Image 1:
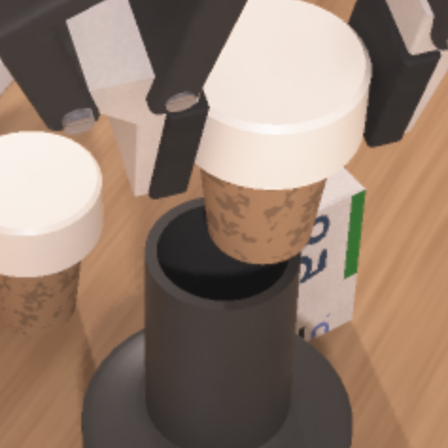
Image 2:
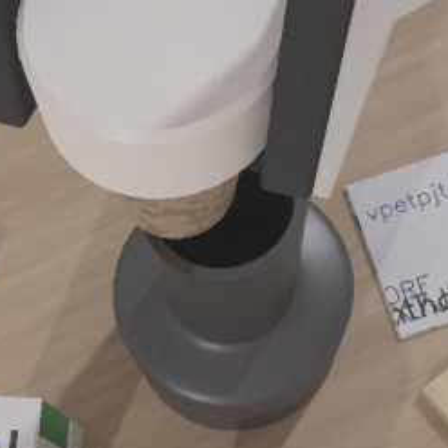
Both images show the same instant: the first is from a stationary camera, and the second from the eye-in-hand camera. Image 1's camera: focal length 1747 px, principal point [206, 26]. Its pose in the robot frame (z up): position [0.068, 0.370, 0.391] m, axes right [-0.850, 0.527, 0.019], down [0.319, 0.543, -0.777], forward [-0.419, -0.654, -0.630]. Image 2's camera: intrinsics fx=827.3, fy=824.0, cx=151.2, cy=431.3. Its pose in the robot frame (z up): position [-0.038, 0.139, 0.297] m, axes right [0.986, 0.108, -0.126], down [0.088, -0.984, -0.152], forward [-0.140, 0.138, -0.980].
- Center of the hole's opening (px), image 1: [223, 250]
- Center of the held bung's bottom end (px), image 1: [259, 223]
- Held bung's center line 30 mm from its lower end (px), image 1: [269, 99]
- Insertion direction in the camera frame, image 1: [-0.02, 0.78, 0.63]
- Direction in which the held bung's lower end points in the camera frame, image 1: [-0.03, 0.74, 0.67]
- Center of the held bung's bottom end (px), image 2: [177, 184]
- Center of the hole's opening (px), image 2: [222, 200]
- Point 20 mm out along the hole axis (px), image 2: [216, 137]
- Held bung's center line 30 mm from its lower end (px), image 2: [160, 63]
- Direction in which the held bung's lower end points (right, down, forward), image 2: [0.10, 0.20, 0.97]
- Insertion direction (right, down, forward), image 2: [0.13, 0.15, 0.98]
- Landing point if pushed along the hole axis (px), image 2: [179, 194]
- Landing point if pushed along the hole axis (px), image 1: [259, 238]
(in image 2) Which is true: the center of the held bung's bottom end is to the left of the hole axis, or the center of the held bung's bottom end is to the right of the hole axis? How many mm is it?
Left, 6.7 mm
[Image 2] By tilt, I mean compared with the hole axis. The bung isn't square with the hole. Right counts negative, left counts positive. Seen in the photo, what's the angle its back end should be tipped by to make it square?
2°
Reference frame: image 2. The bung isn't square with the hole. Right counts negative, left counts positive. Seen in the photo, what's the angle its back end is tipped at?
-2°
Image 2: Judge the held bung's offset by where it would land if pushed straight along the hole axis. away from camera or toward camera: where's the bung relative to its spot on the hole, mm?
away from camera, 2.3 mm
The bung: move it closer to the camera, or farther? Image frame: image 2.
Closer
